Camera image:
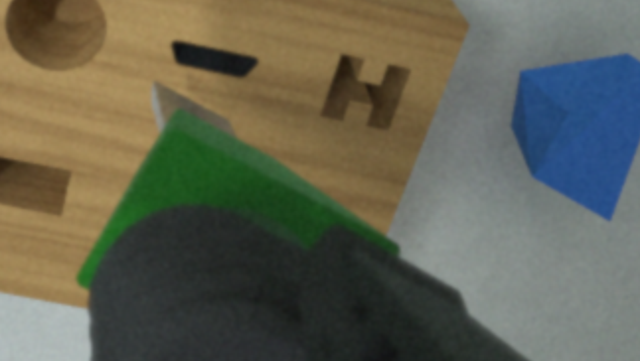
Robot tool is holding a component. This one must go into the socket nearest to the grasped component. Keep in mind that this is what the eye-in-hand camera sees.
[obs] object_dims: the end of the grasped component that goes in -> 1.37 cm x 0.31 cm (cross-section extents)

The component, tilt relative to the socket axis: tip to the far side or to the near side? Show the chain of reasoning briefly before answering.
If it were straight, the component would be seen about 30° from end-on
It's seen about 23° from end-on
Its tail end leans 30 - 23 = 7° to the near side, so its tip points to the far side
Answer: far side

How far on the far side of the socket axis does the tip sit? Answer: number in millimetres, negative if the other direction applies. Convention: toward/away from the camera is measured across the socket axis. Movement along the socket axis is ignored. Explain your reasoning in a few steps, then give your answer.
Tip at (186, 107), socket at (213, 60)
Gap along the axis ≈ 18.0 mm
Pushed straight in, it lands at (186, 53)
Its miss has a component of 7.2 px to the near side
Scale that way ≈ 5.29 px/mm
Offset = 7.2 / 5.29 = 1.4 mm
Answer: -1.4

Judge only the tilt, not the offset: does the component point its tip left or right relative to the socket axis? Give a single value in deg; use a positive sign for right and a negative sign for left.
-8

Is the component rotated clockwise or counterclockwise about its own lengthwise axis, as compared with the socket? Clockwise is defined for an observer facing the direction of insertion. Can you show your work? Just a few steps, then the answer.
Across its tip, its midline runs from (181, 115) to (191, 99)
Matched to the socket, that would run from (184, 116) to (188, 98)
So it's rolled about 19° clockwise
Answer: clockwise
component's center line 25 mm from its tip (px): (214, 185)
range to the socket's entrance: 15.0 cm
